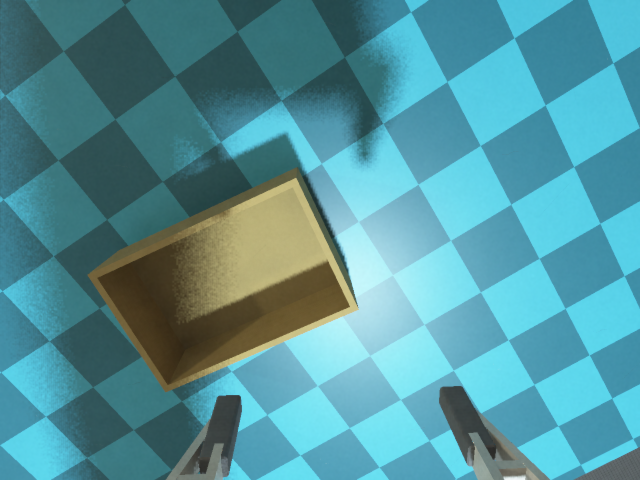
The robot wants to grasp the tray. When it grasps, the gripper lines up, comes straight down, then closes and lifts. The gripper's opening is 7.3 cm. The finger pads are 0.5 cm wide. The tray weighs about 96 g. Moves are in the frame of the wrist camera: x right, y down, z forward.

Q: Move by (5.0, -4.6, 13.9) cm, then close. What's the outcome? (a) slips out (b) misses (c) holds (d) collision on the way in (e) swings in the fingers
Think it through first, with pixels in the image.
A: Open fingertips: (350, 260) and (456, 257)
Their height above the table: 0.3 cm
Way in: a finger hits the tray at (343, 279).
Answer: d
